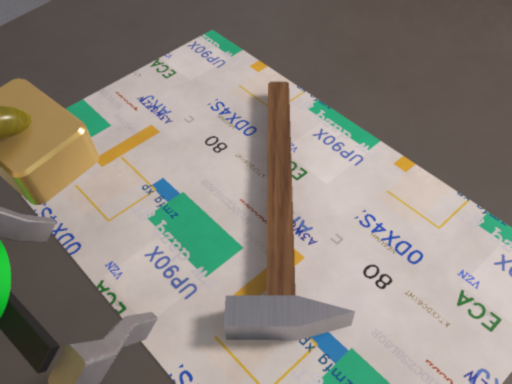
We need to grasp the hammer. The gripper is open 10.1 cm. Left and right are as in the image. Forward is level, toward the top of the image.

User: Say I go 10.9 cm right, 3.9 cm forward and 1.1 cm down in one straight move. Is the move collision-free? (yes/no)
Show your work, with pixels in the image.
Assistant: Path of the gripper's tip: [94, 274] to [260, 233]
Height above the table: 5.1 cm to 4.0 cm
Nothing is in the way.
Answer: yes
